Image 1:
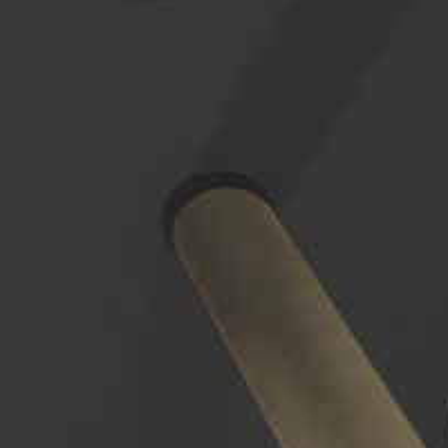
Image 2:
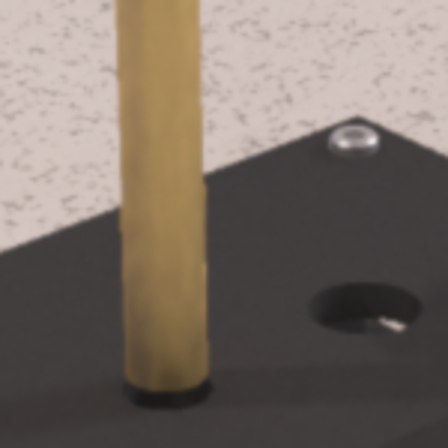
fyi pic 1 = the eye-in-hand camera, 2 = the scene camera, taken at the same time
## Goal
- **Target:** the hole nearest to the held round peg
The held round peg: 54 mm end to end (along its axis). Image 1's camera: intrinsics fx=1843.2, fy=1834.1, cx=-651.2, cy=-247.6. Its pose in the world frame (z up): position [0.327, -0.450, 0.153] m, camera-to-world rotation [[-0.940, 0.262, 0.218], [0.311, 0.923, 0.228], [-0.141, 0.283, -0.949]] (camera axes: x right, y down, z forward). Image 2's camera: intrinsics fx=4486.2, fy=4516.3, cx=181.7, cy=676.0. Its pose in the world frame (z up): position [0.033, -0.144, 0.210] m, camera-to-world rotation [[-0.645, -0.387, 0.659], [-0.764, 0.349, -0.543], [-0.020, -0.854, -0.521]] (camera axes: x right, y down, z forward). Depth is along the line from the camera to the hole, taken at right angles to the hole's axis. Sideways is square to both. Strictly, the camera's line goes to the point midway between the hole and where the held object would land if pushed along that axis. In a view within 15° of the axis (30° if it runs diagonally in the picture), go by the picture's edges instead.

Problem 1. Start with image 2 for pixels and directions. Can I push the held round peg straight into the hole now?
Yes. It's lined up and straight, so guide it straight in.
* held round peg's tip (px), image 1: (224, 231)
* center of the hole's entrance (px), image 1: (217, 219)
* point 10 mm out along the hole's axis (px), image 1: (262, 295)
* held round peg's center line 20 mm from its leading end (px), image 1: (324, 401)
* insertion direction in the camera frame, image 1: [0.14, -0.28, 0.95]
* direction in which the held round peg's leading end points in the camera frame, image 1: [0.14, -0.28, 0.95]
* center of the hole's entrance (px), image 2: (167, 389)
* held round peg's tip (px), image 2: (166, 372)
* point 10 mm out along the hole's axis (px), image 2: (164, 287)
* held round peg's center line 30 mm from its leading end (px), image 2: (158, 55)
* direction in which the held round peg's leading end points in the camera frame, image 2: [0.02, 0.85, 0.52]
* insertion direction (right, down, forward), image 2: [0.02, 0.85, 0.52]
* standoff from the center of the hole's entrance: 2 mm
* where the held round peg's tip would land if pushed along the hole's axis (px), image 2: (167, 389)
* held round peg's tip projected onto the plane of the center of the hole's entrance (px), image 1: (217, 219)
